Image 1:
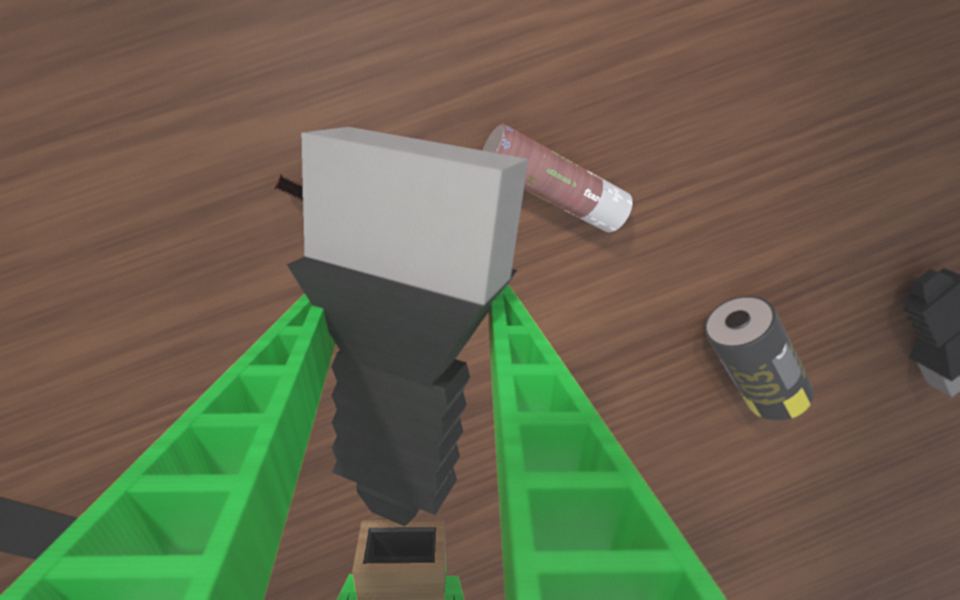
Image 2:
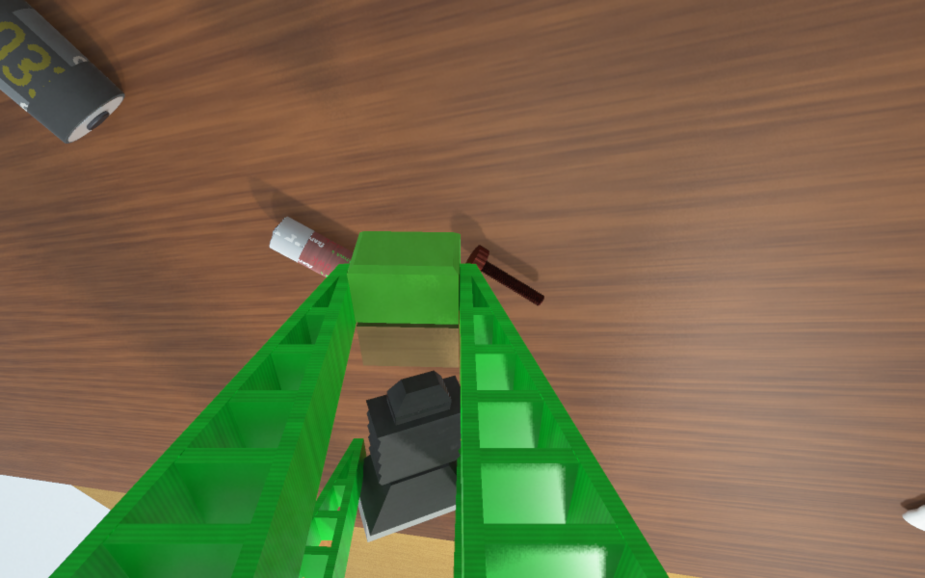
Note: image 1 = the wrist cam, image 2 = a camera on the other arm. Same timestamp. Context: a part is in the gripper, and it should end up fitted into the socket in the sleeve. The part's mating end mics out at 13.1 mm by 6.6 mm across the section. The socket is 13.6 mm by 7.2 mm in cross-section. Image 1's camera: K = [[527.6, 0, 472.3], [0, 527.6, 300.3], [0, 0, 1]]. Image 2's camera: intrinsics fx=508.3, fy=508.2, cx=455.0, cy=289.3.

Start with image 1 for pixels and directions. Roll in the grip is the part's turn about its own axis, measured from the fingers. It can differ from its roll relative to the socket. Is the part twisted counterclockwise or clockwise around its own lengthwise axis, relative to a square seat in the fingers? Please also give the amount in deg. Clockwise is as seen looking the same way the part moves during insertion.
23° clockwise
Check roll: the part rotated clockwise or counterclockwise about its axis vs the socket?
Clockwise
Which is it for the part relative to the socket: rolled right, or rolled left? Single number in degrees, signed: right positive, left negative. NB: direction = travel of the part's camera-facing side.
-24
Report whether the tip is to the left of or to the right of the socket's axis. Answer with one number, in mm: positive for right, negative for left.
-1.0
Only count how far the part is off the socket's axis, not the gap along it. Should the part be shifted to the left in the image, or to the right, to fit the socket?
It should be shifted to the right.
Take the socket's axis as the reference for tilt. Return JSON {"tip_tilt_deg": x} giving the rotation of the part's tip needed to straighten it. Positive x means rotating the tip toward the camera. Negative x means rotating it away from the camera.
{"tip_tilt_deg": -5}
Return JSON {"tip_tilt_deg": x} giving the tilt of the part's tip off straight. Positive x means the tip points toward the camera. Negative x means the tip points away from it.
{"tip_tilt_deg": 5}
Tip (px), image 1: (392, 512)
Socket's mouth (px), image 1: (400, 544)
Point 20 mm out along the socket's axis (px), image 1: (394, 481)
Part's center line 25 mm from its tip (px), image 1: (398, 412)
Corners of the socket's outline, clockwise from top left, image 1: (371, 530), (433, 529), (431, 560), (366, 560)
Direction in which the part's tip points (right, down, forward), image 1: [-0.11, 0.90, 0.42]
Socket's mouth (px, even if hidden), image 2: (413, 343)
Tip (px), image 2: (420, 381)
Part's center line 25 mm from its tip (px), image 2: (415, 436)
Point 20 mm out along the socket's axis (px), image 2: (418, 404)
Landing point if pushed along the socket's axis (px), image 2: (417, 345)
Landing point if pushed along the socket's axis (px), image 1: (396, 546)
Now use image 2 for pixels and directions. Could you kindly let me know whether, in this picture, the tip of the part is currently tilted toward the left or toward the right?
The tip is tilted toward the right.
